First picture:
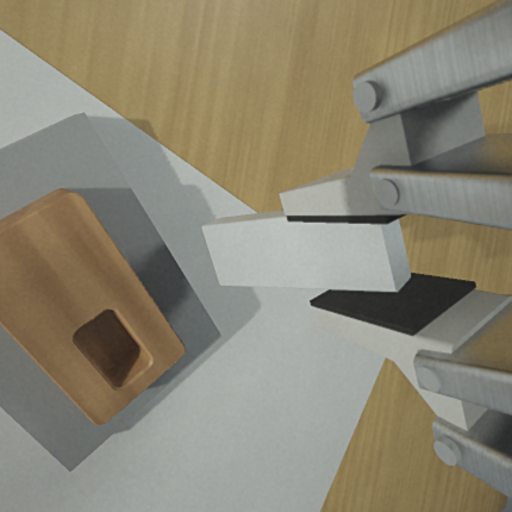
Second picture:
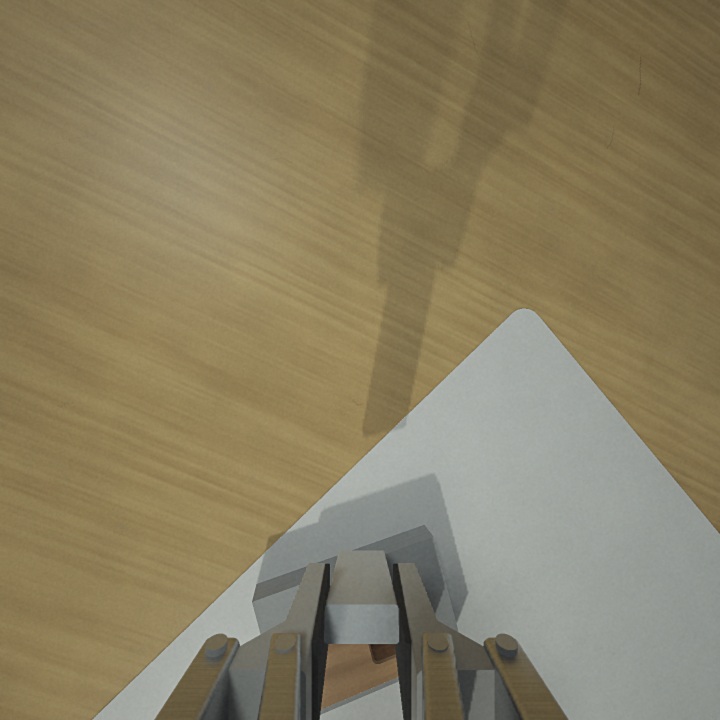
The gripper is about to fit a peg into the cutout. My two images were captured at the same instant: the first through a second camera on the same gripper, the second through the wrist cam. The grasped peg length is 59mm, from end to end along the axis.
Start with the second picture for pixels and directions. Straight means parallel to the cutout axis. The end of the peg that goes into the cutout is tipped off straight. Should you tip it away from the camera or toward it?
toward

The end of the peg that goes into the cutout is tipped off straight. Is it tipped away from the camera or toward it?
away

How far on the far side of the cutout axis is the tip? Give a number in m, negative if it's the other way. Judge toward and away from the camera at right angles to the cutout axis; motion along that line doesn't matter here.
-0.0406

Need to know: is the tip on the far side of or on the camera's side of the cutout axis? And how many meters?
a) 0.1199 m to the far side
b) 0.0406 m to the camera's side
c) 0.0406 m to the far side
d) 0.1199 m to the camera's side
b

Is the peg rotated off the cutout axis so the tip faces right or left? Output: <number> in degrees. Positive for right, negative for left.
4

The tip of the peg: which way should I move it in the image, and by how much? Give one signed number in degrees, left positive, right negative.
4°

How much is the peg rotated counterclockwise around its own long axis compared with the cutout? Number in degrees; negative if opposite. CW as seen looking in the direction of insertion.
-16
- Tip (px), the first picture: (221, 251)
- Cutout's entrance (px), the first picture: (115, 350)
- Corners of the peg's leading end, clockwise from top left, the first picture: (201, 226), (222, 216), (240, 274), (220, 286)
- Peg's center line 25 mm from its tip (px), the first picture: (280, 248)
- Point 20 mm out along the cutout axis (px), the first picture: (140, 381)
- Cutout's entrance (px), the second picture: (396, 641)
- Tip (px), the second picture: (361, 561)
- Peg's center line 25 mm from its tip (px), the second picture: (361, 581)
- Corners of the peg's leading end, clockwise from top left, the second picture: (338, 550), (384, 550), (384, 573), (338, 573)
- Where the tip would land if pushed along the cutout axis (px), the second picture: (360, 558)
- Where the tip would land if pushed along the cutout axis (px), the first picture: (217, 249)
